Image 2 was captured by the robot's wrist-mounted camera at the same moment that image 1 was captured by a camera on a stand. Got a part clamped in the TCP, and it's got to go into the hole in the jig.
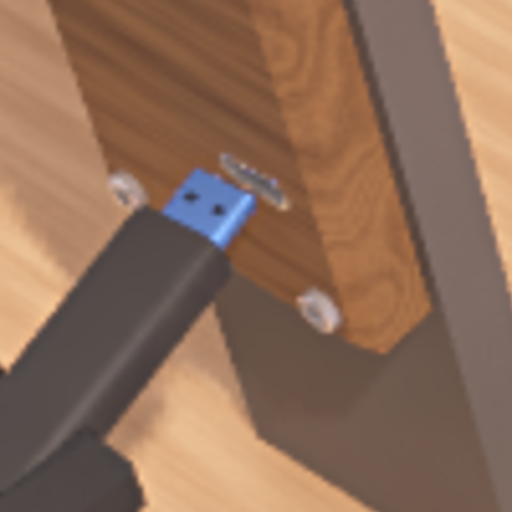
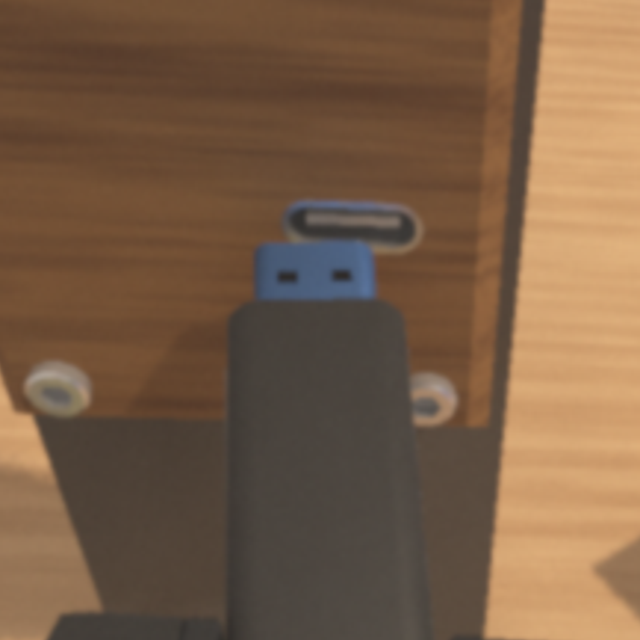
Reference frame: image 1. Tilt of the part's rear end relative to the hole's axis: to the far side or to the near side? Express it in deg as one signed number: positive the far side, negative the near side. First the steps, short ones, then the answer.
If it were straight, the part would be seen about 68° from end-on
It's seen about 72° from end-on
Its rear end leans 72 - 68 = 4° to the far side, so its tip points to the near side
Final answer: 4
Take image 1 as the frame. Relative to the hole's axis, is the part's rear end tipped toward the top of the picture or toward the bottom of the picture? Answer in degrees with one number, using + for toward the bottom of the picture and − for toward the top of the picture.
11
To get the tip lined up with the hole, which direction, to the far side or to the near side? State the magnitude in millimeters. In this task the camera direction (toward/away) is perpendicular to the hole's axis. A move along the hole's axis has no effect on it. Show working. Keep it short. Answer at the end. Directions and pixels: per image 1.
Image 1: tip at [227, 186], hole at [254, 180]
Image 2: tip at [313, 252], hole at [352, 227]
Let g be the gap along the axis, d the offset away from image 1's camera, and s the offset downward in image 1
s ≈ -1.4 mm
In image 1 it looks 2.5 mm out along the axis: 0.93 g + 0.37 d = 2.5
In image 2 it looks -2.5 mm across the axis (right is positive): -0.56 d + 0.83 s = -2.5
Solving: g = 1.7 mm, d = 2.4 mm
Final answer: 2.4 mm to the near side
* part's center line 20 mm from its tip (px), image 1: [111, 333]
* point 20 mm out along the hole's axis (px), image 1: [114, 299]
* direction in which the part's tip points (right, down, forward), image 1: [0.52, -0.78, 0.34]
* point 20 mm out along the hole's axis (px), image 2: [333, 431]
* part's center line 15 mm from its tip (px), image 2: [321, 429]
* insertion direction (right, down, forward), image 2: [-0.03, -0.77, 0.63]
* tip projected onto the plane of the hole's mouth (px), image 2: [315, 237]
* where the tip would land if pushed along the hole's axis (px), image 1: [238, 176]
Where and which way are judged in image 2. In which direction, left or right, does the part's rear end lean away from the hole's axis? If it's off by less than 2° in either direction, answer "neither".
right
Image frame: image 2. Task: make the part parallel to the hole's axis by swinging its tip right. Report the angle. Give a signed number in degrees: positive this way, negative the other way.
7
